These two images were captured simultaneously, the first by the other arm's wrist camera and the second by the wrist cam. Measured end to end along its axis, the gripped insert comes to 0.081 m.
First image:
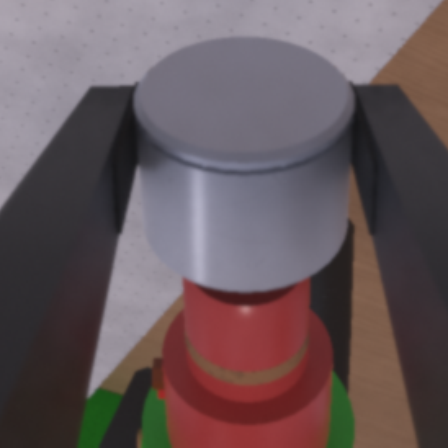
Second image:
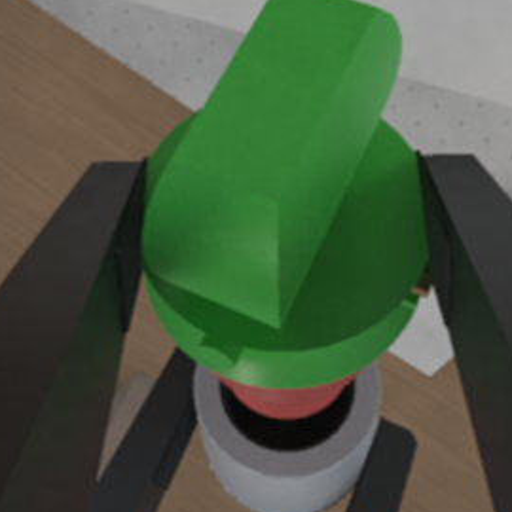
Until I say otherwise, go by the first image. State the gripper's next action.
It's lined up and straight, so slide it straight in.
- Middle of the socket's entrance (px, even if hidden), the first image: (244, 216)
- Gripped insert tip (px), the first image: (245, 261)
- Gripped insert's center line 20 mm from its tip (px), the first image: (246, 343)
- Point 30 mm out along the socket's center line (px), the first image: (245, 343)
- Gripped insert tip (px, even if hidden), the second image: (286, 358)
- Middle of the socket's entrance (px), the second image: (287, 382)
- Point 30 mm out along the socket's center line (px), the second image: (285, 312)
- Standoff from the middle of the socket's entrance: 10.4 mm
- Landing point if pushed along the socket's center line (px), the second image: (287, 381)
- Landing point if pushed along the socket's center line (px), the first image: (245, 215)
